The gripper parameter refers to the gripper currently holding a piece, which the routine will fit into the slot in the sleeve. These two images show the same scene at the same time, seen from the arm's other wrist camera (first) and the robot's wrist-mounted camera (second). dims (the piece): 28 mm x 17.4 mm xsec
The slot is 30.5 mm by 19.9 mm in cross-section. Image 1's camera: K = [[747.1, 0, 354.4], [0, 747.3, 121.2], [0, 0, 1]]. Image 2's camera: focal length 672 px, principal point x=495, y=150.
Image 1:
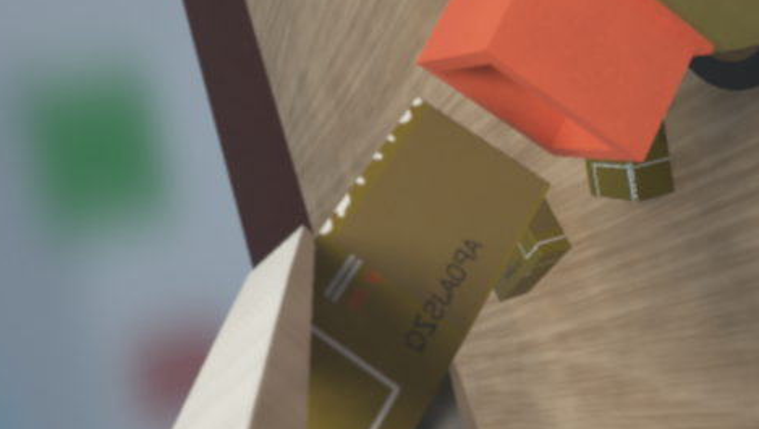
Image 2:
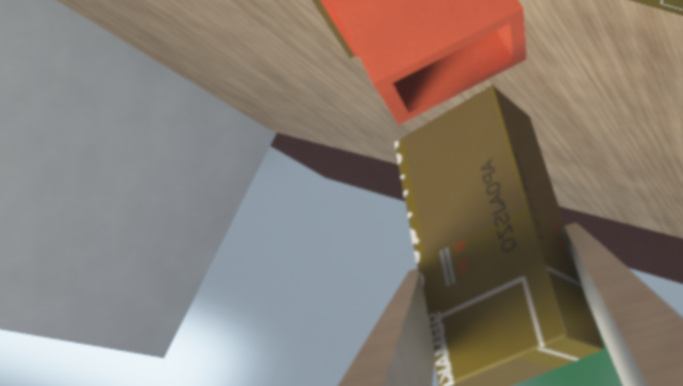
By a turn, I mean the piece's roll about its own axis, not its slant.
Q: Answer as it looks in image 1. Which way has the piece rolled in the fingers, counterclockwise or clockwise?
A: counterclockwise
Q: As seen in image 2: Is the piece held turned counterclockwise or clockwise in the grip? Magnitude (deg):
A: counterclockwise, 23 degrees
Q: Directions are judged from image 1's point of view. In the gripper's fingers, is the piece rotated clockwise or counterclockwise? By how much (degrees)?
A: counterclockwise, 23 degrees
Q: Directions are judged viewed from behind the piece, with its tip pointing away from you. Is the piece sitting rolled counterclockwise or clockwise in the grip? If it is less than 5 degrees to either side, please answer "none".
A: counterclockwise
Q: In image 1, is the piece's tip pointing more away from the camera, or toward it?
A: away
